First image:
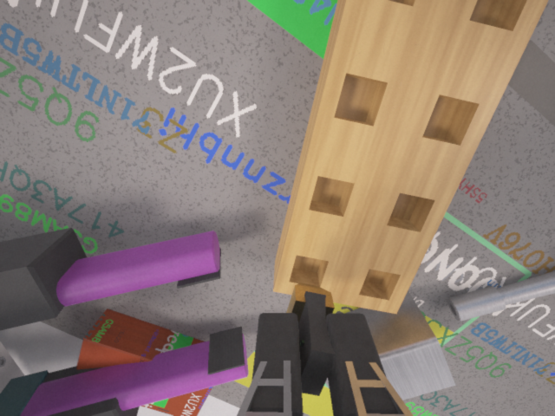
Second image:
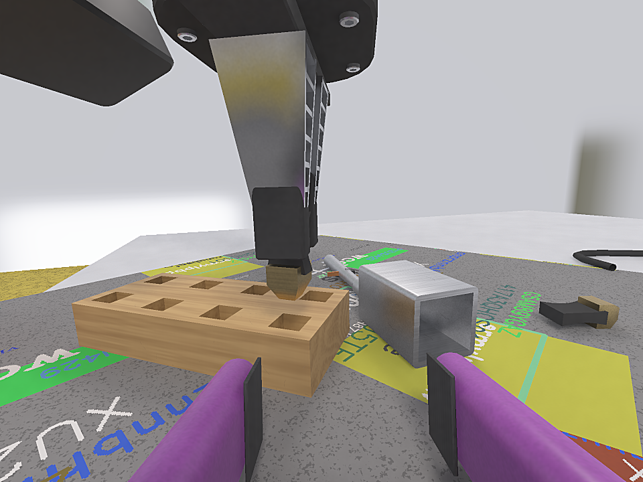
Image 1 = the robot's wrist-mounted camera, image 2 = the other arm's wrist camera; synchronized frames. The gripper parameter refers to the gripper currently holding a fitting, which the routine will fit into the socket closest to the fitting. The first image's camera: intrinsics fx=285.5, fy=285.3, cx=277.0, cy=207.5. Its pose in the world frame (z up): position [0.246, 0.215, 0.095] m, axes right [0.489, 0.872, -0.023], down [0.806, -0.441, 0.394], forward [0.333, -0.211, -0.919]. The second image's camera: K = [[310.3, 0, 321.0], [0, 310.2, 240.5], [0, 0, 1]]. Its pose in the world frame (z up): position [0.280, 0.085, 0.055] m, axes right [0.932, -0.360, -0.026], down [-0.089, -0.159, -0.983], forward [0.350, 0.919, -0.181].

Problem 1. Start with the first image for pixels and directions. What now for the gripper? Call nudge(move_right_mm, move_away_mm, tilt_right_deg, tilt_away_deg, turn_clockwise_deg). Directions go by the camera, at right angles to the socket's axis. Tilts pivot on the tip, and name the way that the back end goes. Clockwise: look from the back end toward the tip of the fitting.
nudge(1.5, -0.7, 0, 0, -1)
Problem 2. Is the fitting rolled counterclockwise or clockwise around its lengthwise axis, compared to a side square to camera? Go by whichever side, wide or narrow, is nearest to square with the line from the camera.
clockwise
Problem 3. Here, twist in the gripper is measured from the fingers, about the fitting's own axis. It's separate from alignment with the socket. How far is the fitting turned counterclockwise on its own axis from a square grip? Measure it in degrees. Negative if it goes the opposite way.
-14
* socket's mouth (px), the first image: (308, 271)
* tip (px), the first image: (306, 291)
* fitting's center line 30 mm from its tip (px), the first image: (315, 370)
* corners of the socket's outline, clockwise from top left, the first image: (296, 255), (328, 261), (320, 287), (289, 281)
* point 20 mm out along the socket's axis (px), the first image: (313, 309)
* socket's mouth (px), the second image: (290, 321)
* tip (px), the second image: (290, 296)
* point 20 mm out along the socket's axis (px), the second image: (288, 270)
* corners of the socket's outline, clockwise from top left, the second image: (267, 326), (283, 313), (312, 316), (298, 331)
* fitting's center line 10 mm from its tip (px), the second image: (289, 270)
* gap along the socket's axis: 10.4 mm
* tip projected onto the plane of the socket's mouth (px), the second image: (291, 323)
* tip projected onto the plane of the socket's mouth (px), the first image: (304, 273)
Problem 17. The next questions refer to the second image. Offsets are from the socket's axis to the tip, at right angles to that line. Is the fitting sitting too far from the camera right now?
No
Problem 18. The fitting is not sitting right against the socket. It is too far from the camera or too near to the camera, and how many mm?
Too near to the camera, by 1.5 mm.
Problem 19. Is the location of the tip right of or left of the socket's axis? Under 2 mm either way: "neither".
neither
